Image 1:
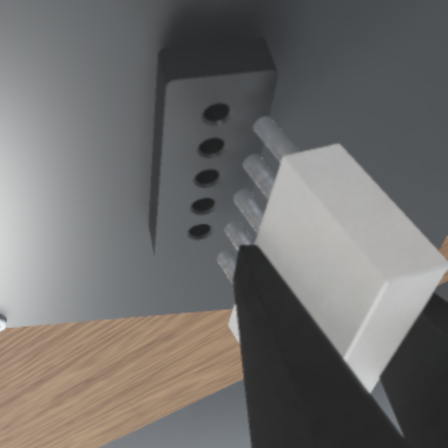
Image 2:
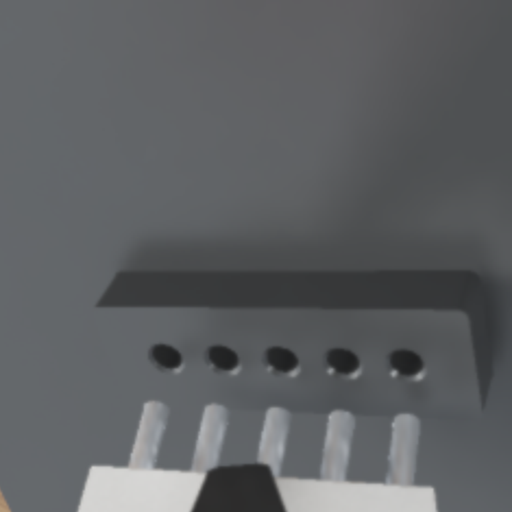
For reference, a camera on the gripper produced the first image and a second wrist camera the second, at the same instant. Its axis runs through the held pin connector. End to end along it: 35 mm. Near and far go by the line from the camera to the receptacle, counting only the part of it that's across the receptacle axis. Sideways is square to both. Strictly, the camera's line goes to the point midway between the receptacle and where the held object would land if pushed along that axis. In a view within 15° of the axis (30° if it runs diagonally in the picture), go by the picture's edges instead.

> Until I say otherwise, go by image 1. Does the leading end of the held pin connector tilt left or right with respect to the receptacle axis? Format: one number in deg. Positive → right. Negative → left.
-16

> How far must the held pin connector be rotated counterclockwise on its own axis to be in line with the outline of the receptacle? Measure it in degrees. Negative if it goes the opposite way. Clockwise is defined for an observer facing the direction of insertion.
6
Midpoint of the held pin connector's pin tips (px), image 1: (241, 195)
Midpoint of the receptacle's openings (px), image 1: (207, 178)
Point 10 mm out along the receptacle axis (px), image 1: (220, 224)
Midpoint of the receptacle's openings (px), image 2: (281, 362)
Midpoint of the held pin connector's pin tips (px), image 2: (279, 414)
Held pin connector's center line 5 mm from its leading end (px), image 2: (272, 448)
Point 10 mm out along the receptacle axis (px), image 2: (256, 415)
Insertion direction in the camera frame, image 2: [0.30, -0.63, 0.71]
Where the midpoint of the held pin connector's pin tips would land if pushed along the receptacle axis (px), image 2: (289, 391)
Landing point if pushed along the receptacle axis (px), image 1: (236, 176)

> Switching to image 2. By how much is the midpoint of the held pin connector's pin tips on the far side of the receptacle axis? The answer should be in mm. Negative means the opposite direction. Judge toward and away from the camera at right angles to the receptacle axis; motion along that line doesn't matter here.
4.2
